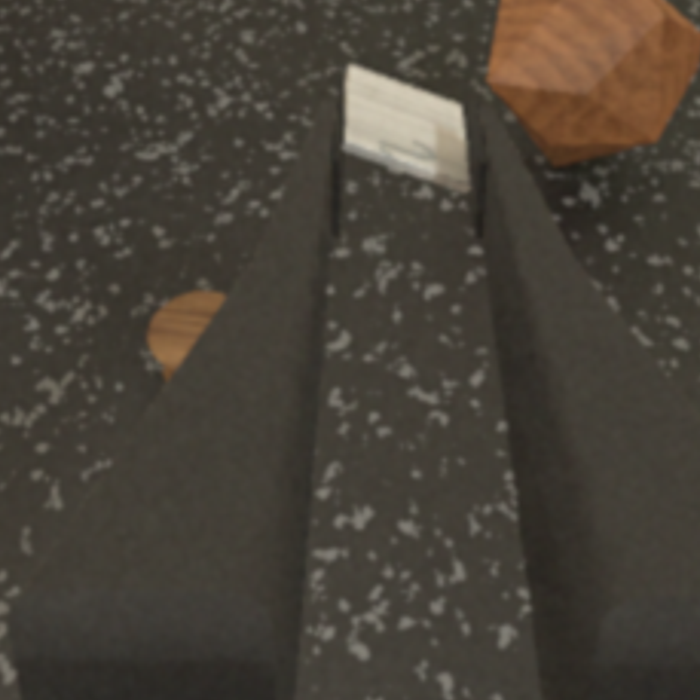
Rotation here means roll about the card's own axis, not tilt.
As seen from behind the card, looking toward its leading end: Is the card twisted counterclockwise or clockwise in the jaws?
clockwise
